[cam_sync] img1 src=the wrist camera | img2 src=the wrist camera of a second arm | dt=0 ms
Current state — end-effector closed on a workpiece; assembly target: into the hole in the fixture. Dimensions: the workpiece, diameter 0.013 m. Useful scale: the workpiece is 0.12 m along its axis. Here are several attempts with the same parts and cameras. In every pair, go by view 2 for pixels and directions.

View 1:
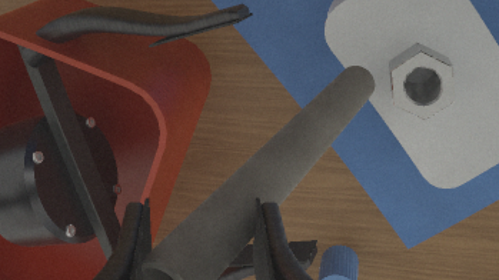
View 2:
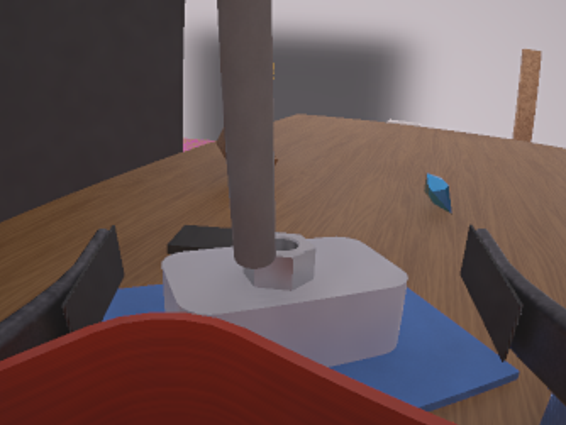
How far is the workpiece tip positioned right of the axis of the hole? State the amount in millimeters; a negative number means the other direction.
-7.9
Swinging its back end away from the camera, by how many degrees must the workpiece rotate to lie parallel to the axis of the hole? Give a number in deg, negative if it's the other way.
15.9
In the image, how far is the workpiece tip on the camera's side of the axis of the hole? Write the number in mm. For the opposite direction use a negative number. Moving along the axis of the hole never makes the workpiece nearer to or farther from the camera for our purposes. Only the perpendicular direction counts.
22.5
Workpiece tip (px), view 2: (254, 255)
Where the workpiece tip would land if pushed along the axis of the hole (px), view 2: (254, 268)
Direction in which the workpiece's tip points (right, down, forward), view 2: [0.00, 0.80, 0.60]

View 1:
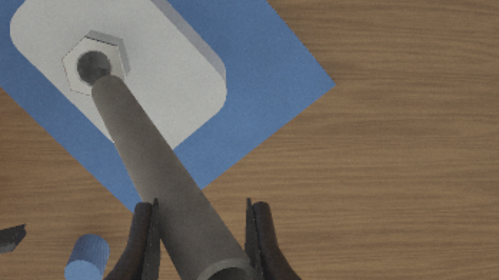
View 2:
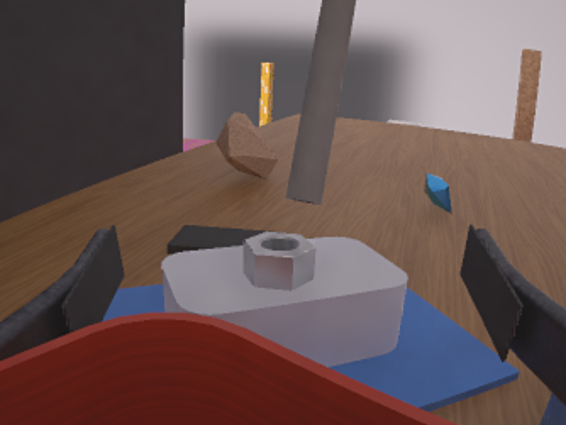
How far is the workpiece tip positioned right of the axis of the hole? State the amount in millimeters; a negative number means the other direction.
7.8
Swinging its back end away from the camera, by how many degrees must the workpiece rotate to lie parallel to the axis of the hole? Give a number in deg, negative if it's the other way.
-19.0
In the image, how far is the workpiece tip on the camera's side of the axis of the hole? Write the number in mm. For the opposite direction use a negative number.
-6.3
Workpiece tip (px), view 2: (303, 201)
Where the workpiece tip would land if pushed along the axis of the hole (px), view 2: (301, 238)
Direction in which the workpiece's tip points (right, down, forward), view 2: [-0.18, 0.98, 0.03]

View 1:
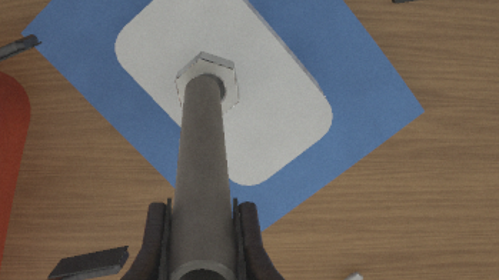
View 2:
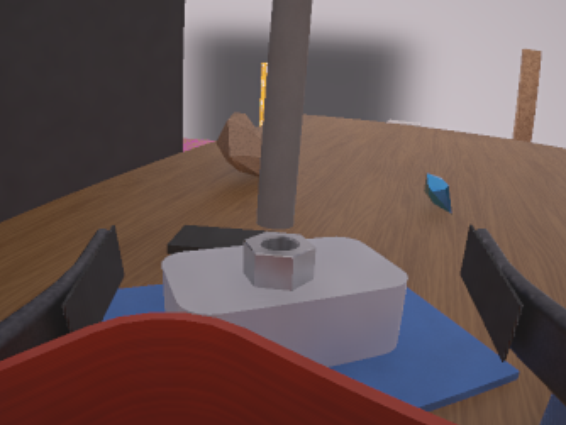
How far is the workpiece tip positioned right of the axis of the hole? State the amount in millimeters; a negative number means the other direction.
-1.8
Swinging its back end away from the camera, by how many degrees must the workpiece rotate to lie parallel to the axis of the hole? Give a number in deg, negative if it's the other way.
-2.4
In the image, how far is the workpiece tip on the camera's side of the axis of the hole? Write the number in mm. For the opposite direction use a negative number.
1.1
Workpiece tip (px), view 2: (274, 223)
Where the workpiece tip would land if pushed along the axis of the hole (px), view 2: (274, 244)
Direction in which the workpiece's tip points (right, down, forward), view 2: [-0.08, 0.95, 0.31]

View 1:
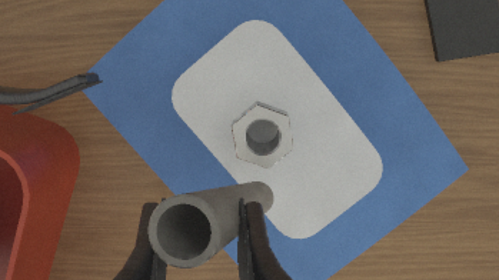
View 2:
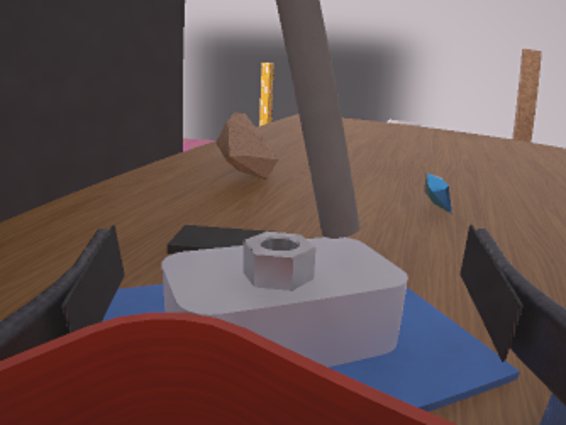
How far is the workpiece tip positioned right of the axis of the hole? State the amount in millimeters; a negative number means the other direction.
20.9
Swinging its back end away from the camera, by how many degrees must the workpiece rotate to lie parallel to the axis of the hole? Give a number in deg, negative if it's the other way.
2.5
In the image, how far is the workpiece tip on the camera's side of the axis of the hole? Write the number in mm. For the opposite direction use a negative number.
7.5
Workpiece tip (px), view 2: (340, 230)
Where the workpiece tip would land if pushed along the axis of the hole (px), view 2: (338, 255)
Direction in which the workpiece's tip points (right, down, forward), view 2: [0.19, 0.91, 0.37]

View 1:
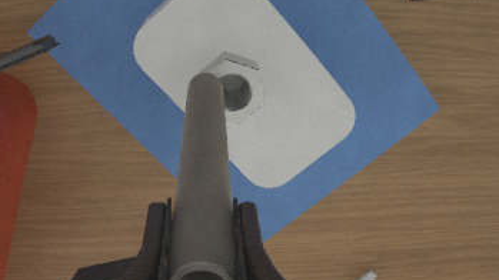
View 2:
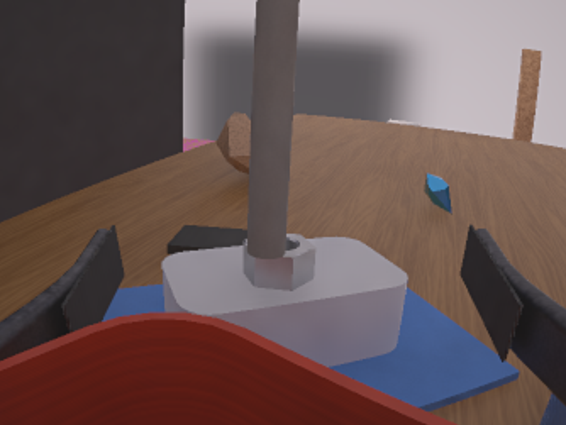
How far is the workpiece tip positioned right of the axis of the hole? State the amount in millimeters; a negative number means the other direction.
-4.5
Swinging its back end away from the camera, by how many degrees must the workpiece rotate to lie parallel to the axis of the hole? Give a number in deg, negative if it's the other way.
0.8
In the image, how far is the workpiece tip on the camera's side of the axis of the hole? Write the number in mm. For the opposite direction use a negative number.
9.0
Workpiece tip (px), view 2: (266, 251)
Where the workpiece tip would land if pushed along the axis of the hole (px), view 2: (266, 252)
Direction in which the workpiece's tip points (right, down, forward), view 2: [-0.05, 0.93, 0.37]

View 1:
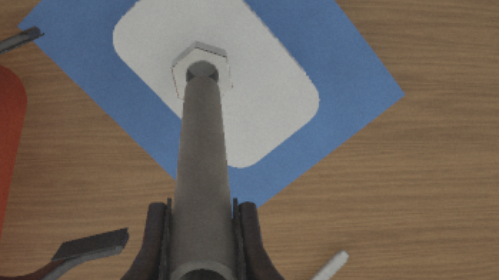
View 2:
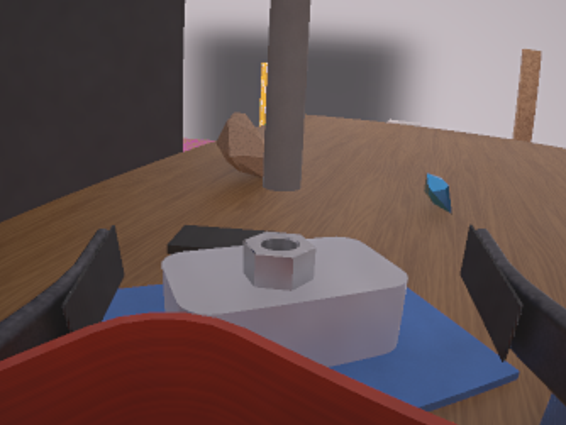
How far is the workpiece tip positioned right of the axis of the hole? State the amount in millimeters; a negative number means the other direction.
0.0
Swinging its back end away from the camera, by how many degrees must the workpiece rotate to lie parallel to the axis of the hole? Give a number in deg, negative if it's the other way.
0.0
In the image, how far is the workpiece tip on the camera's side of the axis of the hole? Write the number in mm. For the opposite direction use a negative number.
0.0
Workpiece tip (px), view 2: (281, 186)
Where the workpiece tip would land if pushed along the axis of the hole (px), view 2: (279, 243)
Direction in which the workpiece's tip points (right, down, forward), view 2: [-0.05, 0.93, 0.35]
